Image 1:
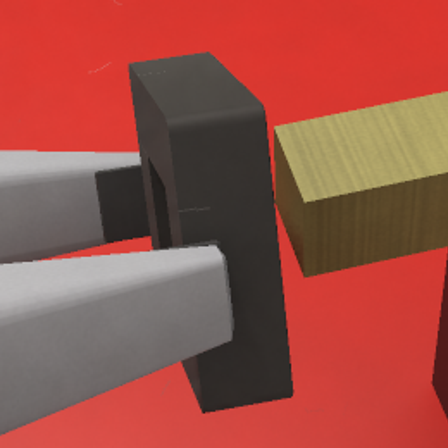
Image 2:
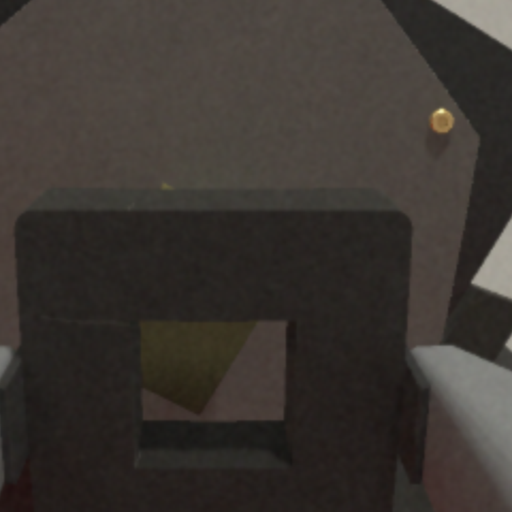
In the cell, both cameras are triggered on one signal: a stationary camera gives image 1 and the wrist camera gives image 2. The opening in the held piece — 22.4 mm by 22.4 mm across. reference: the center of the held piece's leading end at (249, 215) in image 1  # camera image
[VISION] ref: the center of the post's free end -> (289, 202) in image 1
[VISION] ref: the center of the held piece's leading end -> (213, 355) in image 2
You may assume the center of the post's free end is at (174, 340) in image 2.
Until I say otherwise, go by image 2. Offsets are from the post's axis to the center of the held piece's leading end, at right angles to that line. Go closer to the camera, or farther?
Farther.
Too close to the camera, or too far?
Too close.
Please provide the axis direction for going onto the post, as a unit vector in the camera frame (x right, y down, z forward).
[-0.01, -0.21, 0.98]
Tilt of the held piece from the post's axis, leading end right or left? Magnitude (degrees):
0.6° right
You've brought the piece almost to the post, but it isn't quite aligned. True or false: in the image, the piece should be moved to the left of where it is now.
True
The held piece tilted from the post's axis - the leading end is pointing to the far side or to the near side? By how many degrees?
2.7° to the far side
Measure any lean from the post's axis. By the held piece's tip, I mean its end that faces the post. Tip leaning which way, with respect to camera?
Away from the camera.
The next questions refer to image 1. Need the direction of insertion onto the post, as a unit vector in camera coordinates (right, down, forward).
[0.97, -0.21, 0.13]
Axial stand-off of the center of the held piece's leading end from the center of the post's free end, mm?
9 mm
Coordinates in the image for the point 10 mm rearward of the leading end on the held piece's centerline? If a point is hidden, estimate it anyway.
(195, 223)
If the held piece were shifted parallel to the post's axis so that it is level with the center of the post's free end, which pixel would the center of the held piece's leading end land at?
(296, 205)
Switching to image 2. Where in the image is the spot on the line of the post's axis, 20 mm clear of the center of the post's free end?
(170, 394)
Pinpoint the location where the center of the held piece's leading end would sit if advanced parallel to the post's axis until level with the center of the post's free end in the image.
(212, 333)
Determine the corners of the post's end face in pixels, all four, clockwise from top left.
(148, 259), (260, 317), (199, 415), (91, 361)
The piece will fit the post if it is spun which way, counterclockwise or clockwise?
clockwise
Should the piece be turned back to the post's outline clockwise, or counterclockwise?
clockwise
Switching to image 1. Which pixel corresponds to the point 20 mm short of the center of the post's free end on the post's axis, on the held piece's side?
(186, 224)
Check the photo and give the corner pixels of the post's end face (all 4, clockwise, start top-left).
(273, 126), (304, 202), (304, 278), (275, 202)
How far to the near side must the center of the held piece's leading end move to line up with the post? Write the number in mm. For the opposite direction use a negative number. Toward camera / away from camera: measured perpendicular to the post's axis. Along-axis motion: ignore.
-6
